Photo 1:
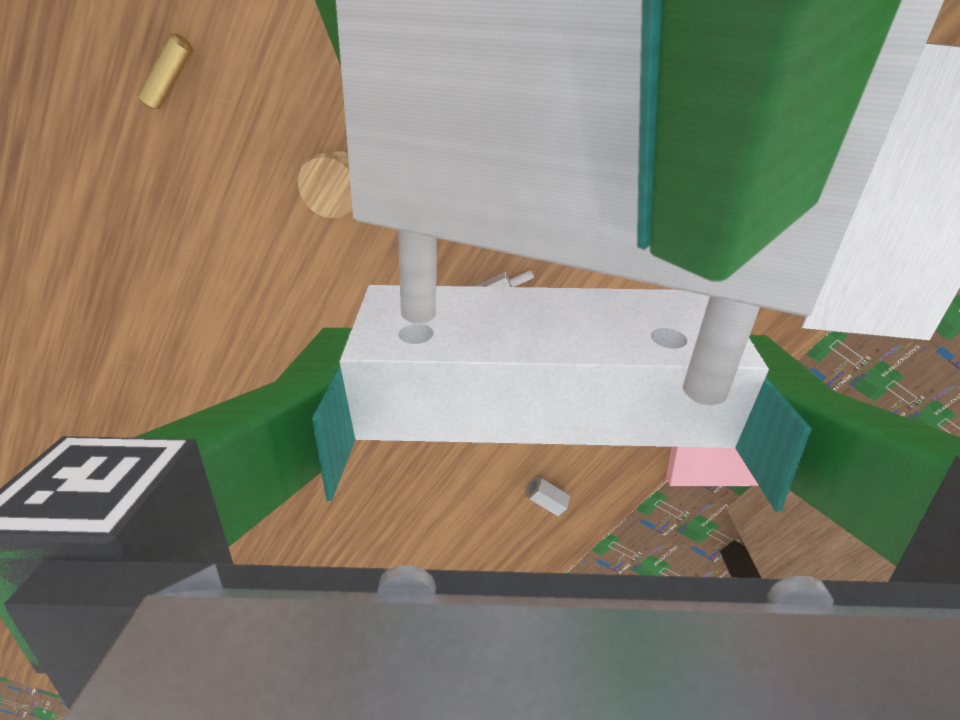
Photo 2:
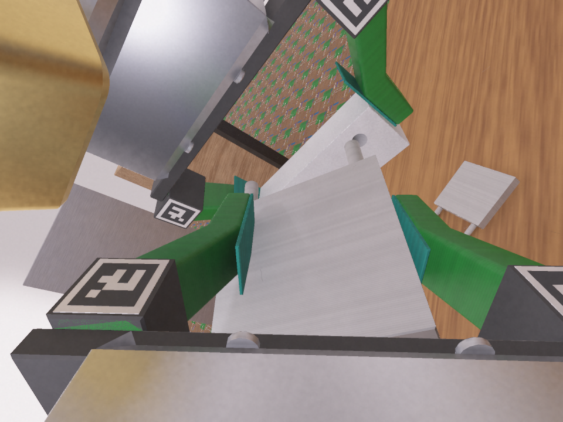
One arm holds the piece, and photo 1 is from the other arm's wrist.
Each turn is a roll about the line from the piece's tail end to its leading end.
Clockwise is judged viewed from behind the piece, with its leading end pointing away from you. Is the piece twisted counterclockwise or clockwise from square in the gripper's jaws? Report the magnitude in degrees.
26 deg counterclockwise

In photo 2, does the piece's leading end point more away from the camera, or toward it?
Away

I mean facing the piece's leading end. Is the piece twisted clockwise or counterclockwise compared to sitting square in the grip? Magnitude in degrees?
26 deg clockwise
